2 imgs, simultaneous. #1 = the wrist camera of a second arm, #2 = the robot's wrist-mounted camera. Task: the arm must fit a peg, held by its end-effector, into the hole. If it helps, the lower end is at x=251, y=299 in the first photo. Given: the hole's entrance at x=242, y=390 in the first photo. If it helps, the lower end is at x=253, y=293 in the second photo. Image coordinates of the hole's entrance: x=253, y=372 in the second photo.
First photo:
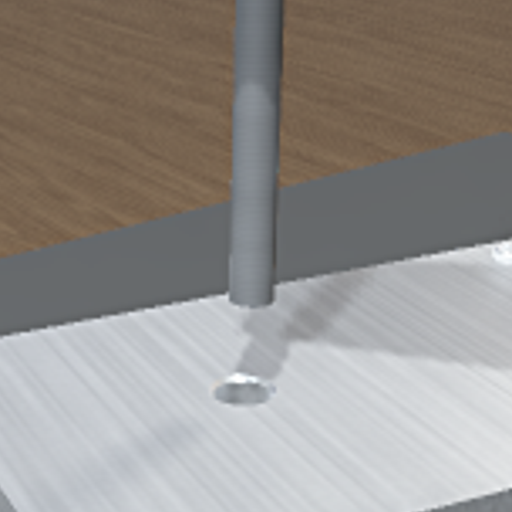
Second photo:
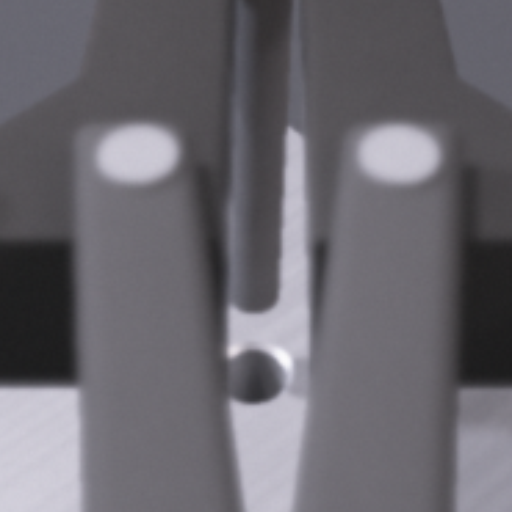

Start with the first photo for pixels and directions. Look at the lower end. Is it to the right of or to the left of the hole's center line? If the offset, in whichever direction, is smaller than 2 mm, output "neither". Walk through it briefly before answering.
Lower end at x=251, y=299, hole at x=242, y=390
Gap along the axis ≈ 10.8 mm
Pushed straight in, it lands at x=249, y=390
Its miss has a component of 7.2 px right
Scale that way ≈ 9.21 px/mm
Offset = 7.2 / 9.21 = 0.8 mm
Answer: neither
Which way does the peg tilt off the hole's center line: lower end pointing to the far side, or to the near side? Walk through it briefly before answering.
If it were straight, the peg would be seen about 67° from end-on
It's seen about 68° from end-on
Its upper end leans 68 - 67 = 1° to the far side, so its lower end points to the near side
Answer: near side
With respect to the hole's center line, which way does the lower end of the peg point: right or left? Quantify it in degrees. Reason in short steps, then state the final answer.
Lower end at x=251, y=299
20 mm back along its center line: x=256, y=114
If it were straight, that would be at x=255, y=115
The difference has a component of 1.7 px right
At about 9.97 px/mm, that's 1.7 / 9.97 = 0.2 mm
Its upper end leans asin(0.2 / 20) = 1° that way, so its lower end points left
Answer: 1° left
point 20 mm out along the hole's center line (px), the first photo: x=245, y=216
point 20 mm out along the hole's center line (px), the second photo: x=252, y=209
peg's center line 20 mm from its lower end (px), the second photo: x=259, y=121
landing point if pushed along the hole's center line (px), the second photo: x=253, y=379
